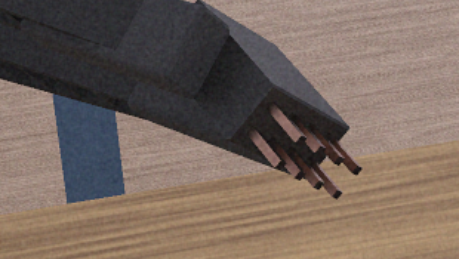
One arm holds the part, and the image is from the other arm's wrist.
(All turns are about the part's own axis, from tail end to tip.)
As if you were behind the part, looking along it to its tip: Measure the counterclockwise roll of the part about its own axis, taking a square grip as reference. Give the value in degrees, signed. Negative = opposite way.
-7

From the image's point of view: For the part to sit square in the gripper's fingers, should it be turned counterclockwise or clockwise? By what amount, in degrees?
Clockwise, 7 degrees

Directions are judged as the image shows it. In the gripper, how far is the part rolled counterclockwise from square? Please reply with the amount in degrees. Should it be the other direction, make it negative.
+7

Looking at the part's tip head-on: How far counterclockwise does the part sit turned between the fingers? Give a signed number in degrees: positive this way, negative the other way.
+7
